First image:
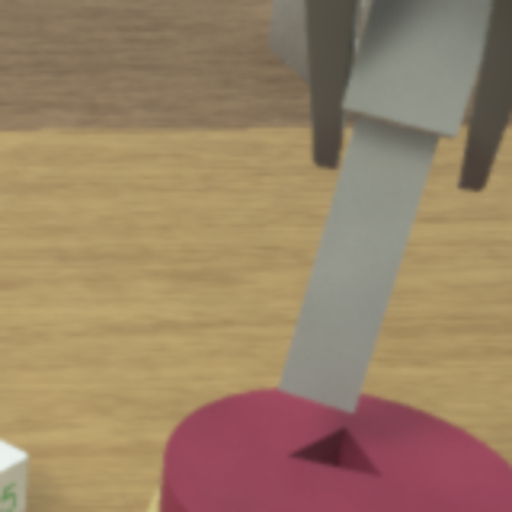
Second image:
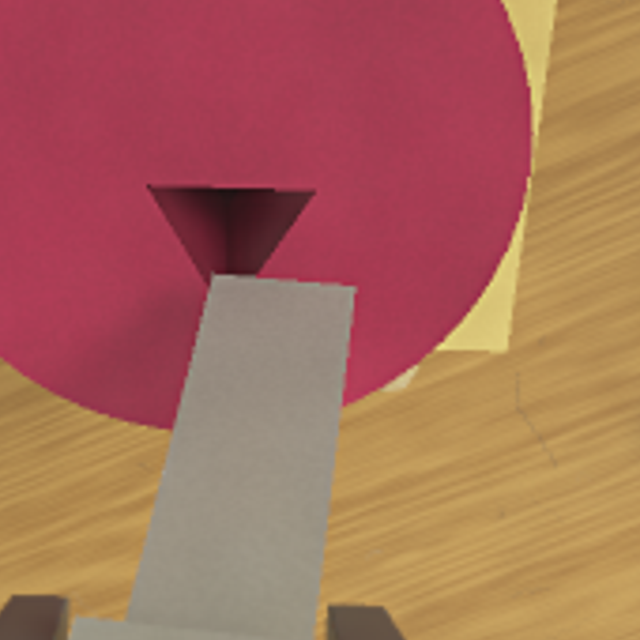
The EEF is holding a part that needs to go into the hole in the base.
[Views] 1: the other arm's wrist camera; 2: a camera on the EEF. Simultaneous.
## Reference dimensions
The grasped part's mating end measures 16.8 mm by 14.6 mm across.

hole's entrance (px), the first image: (338, 453)
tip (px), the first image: (318, 392)
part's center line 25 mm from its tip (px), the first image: (348, 290)
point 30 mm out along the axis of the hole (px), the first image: (357, 331)
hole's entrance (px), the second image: (229, 232)
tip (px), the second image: (282, 314)
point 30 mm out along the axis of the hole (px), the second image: (229, 352)
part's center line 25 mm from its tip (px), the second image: (259, 441)
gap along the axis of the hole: 11 mm
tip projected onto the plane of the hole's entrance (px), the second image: (280, 274)
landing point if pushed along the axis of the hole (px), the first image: (311, 434)
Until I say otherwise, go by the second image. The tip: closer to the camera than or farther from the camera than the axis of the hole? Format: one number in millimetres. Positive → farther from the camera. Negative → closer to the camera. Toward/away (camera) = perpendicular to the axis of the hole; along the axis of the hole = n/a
6
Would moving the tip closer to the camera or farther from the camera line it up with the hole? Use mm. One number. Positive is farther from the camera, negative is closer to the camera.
-6
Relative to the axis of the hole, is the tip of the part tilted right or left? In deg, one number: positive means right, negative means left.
7.2
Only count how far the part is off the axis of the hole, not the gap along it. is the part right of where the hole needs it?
yes
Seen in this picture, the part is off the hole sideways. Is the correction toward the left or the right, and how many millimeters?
Toward the left, 6 mm
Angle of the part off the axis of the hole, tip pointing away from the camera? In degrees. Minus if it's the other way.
-4.6
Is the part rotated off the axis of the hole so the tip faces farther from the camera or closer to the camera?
closer
